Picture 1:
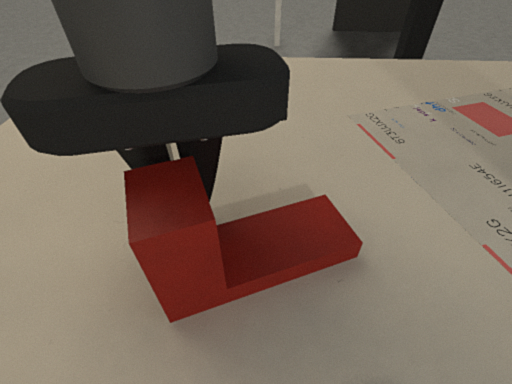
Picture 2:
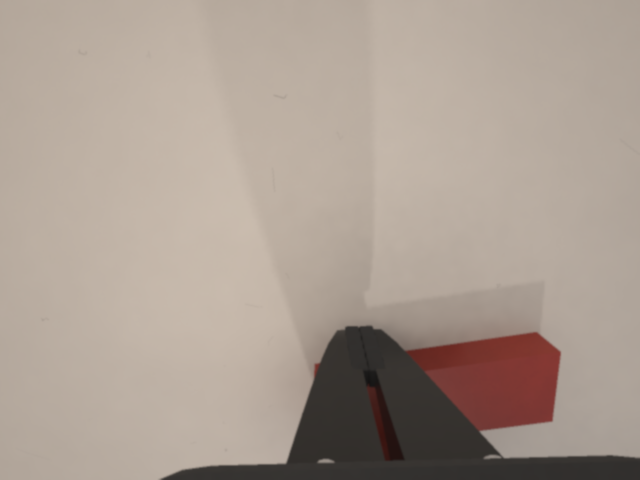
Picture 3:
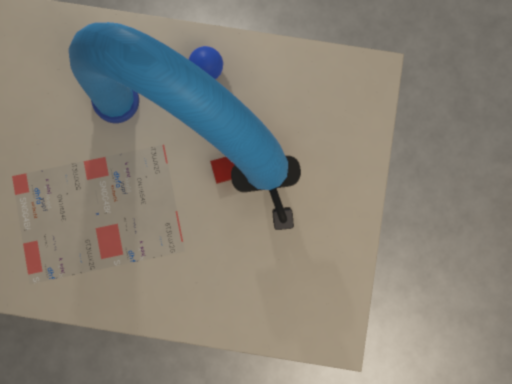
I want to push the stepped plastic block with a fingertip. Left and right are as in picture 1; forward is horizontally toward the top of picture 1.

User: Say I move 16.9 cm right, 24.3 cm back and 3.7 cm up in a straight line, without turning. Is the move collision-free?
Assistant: No
